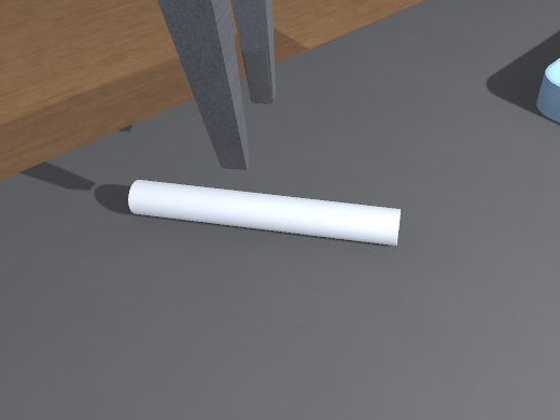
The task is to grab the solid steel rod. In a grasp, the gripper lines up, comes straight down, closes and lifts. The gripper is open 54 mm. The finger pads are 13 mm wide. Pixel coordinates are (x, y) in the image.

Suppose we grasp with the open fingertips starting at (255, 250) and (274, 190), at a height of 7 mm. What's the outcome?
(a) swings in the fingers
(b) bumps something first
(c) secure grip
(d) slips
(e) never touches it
c
